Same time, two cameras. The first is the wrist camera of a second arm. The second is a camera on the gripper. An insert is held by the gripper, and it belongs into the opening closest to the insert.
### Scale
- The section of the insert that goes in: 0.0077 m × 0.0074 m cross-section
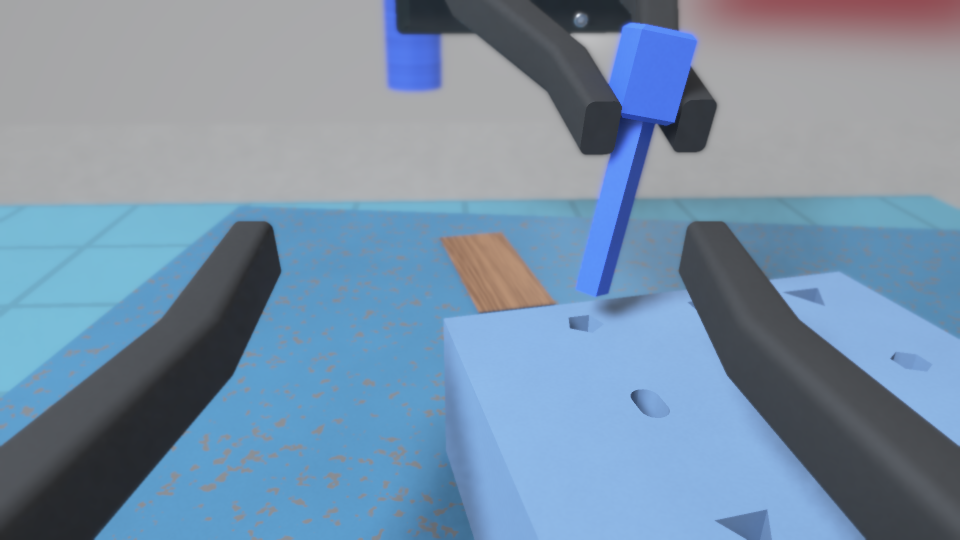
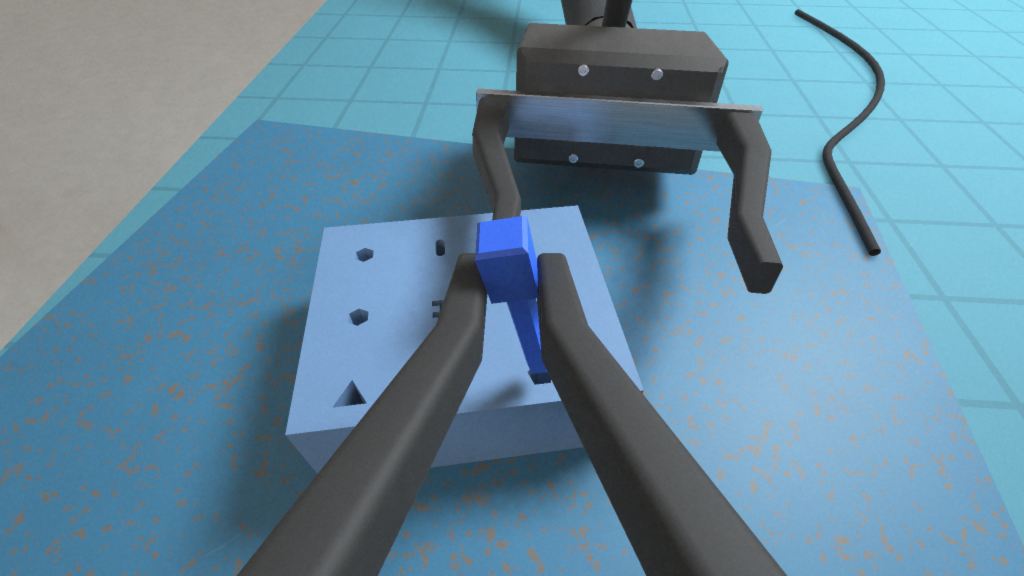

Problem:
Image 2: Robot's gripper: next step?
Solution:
Swing the insert's tail end 10.5 deg to the right and 3.8 deg further from the camera, pivoting on its tip. Turn it 7.7 deg anticlockwise, as seen from its tail end. Shift the insert 1 mm to the right and 1 mm further from the camera. Then guide it straight in.
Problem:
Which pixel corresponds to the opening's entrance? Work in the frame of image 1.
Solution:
[584, 323]
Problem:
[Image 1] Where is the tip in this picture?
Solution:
[590, 289]
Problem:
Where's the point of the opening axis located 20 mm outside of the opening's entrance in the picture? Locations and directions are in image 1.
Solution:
[591, 242]
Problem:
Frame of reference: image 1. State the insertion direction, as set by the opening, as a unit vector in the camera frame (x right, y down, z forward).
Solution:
[-0.01, 0.91, 0.42]
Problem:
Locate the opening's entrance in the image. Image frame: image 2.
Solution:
[540, 374]
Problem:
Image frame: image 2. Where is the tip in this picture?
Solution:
[538, 363]
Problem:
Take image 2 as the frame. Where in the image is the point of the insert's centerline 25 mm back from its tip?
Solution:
[525, 316]
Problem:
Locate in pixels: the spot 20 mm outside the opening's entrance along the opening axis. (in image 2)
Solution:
[543, 337]
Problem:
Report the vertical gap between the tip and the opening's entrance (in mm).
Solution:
8
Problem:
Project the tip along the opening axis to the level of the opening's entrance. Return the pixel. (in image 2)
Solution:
[537, 377]
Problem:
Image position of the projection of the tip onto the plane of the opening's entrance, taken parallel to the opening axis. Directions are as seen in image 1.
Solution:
[588, 320]
